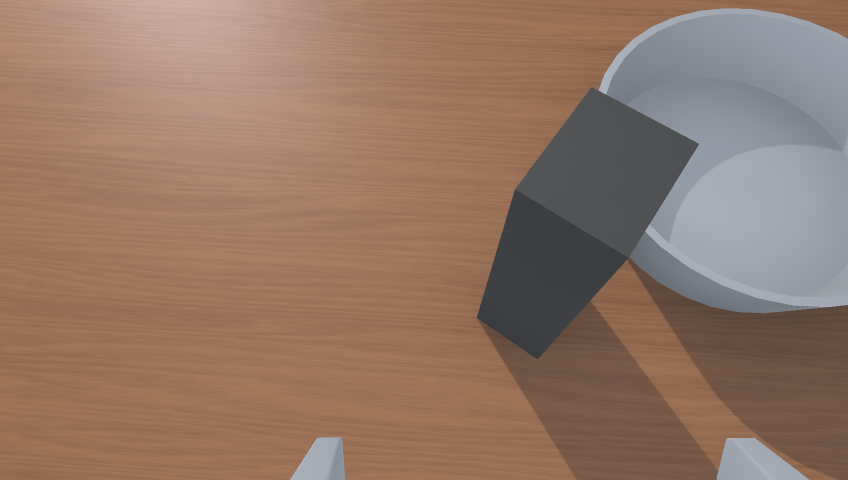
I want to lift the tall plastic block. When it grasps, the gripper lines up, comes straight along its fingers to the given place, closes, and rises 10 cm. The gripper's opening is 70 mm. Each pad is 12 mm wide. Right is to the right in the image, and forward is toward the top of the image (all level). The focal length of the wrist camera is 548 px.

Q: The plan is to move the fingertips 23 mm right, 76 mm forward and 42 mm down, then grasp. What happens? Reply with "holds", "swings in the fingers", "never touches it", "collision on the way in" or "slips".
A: holds

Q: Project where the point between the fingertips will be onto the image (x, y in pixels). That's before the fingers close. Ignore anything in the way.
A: (562, 200)

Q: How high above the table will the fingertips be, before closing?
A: 75 mm
